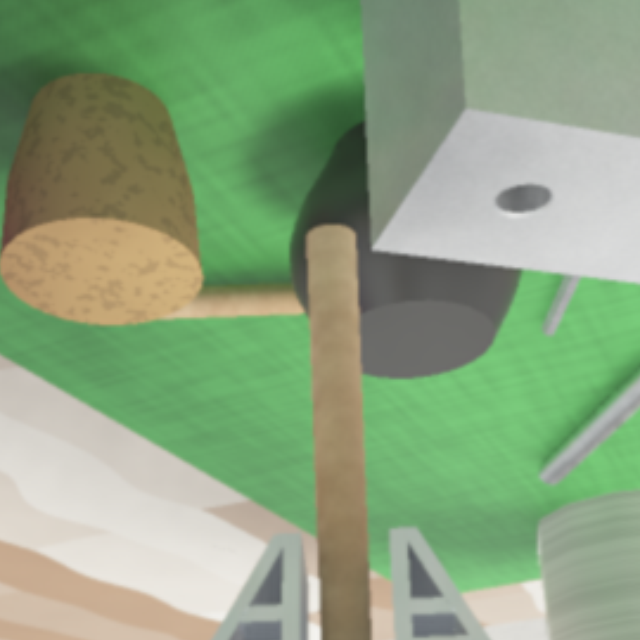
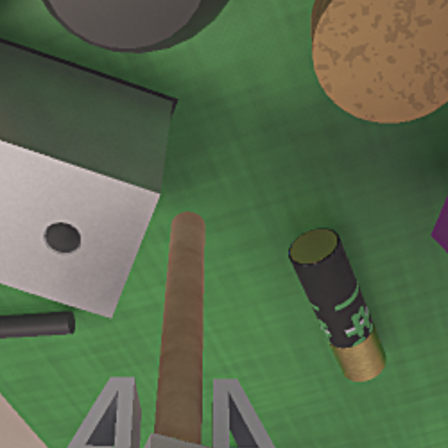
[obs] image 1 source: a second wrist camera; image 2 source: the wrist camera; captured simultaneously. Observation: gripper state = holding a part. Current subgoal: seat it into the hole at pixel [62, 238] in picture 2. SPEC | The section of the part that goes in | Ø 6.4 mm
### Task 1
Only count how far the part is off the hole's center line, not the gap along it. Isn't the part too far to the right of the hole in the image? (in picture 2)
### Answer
Yes
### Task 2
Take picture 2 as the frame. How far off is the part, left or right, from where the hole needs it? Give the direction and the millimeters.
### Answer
23.3 mm right
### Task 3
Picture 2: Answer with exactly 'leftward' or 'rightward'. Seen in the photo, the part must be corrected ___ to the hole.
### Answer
leftward
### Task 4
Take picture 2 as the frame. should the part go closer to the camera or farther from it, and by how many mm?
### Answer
farther from the camera, 9.4 mm
